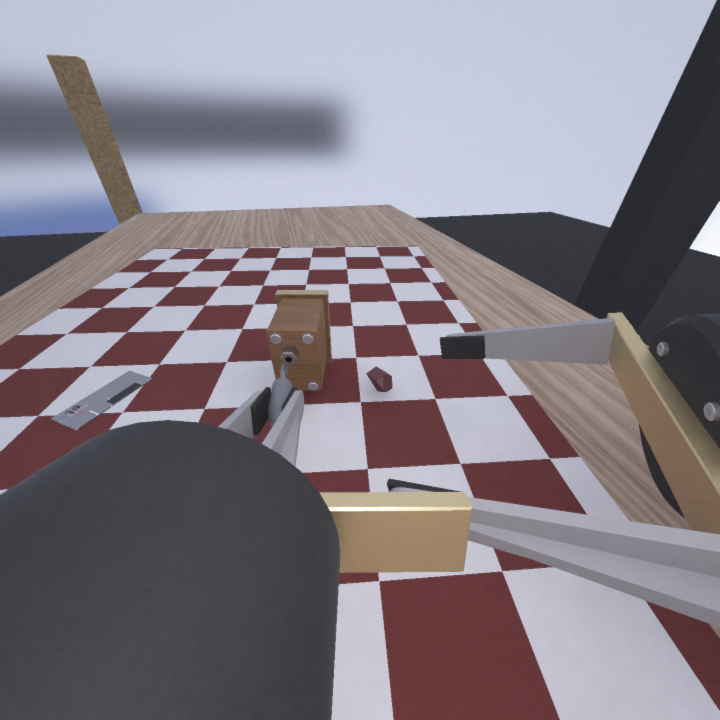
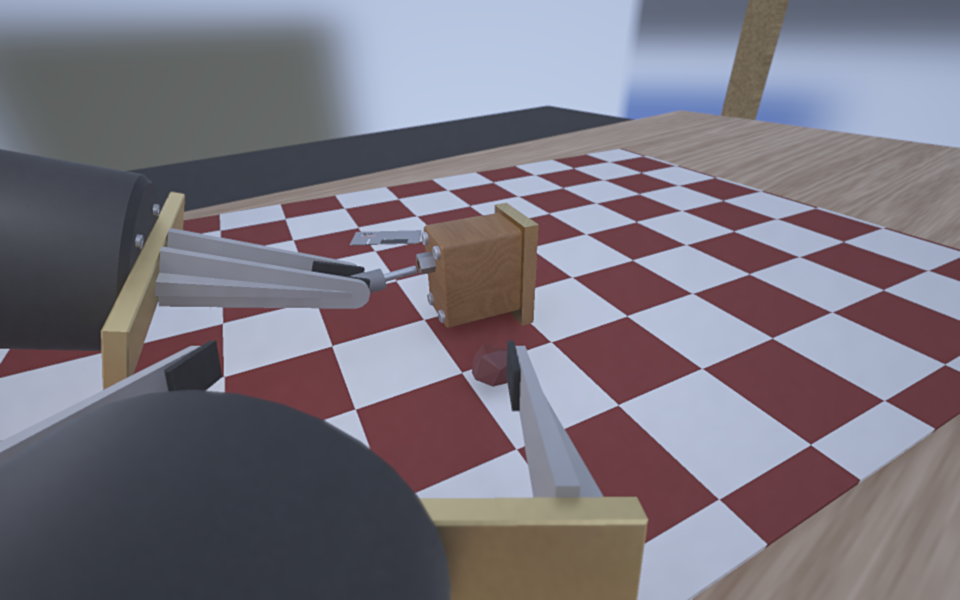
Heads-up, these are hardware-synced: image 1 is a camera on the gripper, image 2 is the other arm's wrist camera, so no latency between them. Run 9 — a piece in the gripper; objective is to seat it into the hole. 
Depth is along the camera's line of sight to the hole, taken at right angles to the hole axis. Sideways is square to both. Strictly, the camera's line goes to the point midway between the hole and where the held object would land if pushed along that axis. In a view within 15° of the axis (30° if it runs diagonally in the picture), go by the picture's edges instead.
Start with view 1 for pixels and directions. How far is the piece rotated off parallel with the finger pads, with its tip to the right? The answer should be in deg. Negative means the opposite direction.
-6
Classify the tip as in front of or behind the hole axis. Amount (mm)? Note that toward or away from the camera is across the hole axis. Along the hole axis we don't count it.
Behind, 4 mm
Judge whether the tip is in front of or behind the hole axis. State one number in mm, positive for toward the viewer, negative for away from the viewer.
-4
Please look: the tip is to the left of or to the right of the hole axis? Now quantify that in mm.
Left, 1 mm
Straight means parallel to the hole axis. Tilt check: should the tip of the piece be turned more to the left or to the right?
right
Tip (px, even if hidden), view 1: (285, 365)
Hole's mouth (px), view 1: (288, 359)
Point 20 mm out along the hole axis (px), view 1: (281, 382)
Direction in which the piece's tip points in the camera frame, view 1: [-0.12, -0.59, 0.80]
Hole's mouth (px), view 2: (418, 264)
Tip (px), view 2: (416, 269)
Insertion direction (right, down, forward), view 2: [0.92, -0.22, 0.33]
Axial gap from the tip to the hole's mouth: 1 mm
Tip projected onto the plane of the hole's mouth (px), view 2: (417, 269)
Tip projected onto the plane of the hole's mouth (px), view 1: (285, 364)
